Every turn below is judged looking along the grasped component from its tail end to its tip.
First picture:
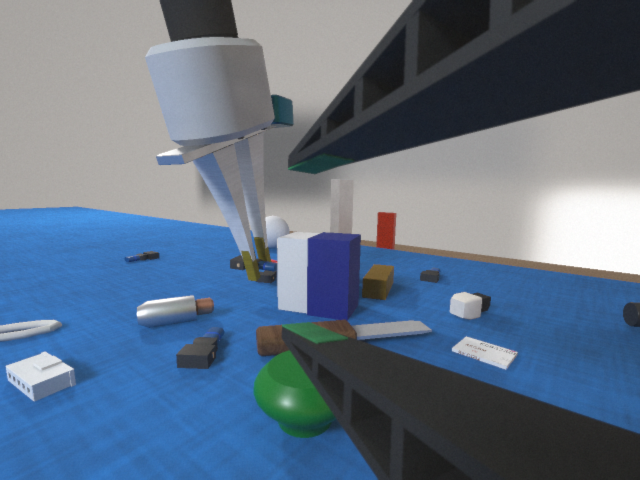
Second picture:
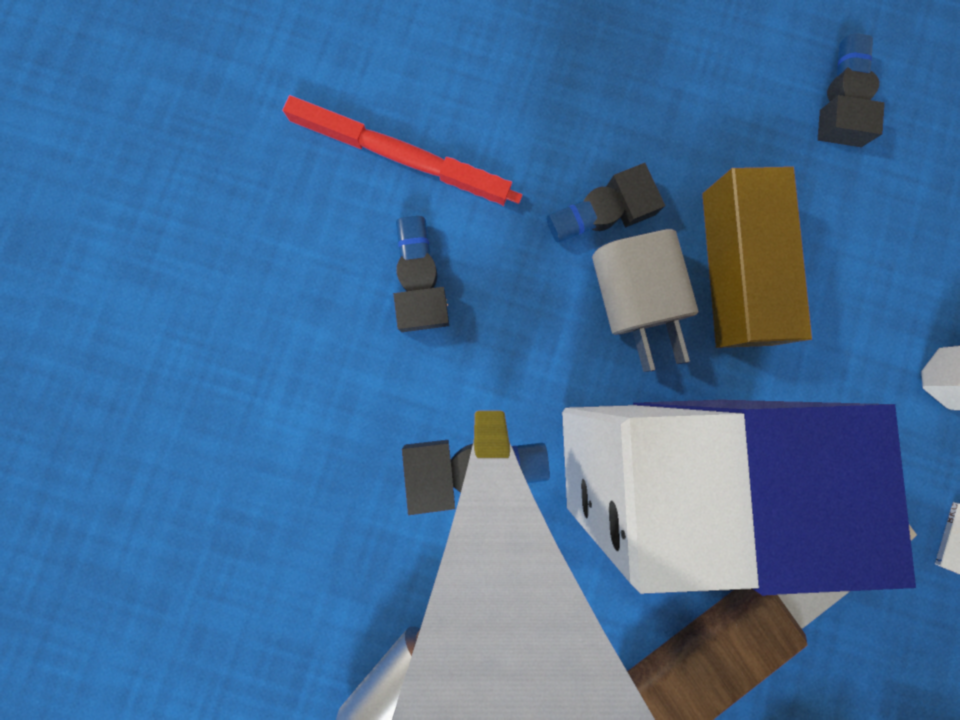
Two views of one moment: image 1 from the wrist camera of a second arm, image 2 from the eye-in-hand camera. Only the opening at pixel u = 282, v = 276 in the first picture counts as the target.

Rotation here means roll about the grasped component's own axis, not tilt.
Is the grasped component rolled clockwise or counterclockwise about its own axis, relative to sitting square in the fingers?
counterclockwise

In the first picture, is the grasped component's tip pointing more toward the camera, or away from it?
toward

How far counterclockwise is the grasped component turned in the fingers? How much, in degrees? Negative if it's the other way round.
+17
